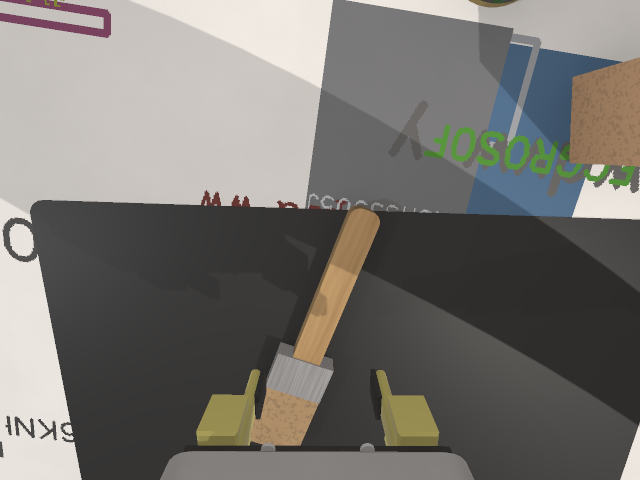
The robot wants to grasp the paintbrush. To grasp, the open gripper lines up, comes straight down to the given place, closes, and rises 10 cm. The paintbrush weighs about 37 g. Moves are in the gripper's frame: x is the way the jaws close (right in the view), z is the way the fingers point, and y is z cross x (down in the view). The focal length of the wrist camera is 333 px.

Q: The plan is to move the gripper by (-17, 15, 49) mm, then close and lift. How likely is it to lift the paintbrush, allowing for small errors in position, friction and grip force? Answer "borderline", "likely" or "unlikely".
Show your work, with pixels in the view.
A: Open fingertips: (253, 349) and (332, 350)
Their height above the table: 5 mm
Way in: clear.
The fingers overlap it by 8 mm from their tips.
Width at the pads: 32 mm
Once gripped, the pads press on it about 15° from head-on.
Weight: about 37 g
Center of mass: (307, 353), 5 mm horizontally from the middle of where it's gripped
The pads can hold that.
Answer: likely
